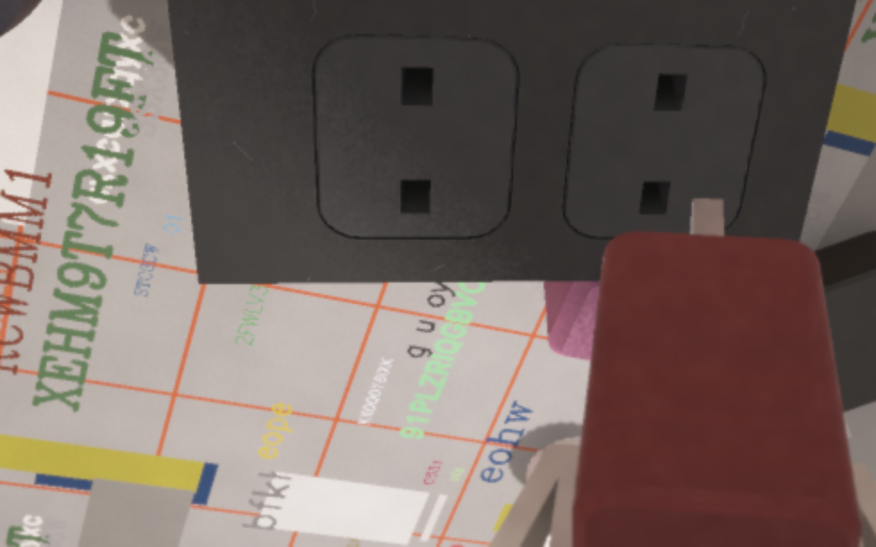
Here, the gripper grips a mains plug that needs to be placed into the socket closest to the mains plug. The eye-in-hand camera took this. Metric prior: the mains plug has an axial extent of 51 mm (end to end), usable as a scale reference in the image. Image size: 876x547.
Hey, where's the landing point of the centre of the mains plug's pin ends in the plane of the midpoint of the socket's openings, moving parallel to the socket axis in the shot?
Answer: (659, 131)
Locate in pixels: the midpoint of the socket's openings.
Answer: (662, 146)
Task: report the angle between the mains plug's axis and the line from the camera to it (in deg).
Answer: 42°
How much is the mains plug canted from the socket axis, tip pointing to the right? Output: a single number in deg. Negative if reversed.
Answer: 11
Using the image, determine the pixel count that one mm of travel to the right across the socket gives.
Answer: 5.8
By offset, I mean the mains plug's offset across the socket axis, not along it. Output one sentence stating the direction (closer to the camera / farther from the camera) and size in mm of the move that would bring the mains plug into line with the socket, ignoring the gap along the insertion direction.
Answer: Move it 3 mm farther from the camera.
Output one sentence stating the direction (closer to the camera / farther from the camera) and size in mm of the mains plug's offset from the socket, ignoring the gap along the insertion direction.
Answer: The mains plug is 3 mm closer to the camera.
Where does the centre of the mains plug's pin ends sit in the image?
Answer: (701, 278)
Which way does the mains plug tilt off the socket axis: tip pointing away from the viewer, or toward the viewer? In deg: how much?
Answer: away, 3°
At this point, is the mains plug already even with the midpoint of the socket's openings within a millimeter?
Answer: no
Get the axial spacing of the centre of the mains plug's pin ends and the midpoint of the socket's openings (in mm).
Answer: 36 mm
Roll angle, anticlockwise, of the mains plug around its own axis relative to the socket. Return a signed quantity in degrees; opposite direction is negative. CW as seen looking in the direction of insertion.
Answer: 5
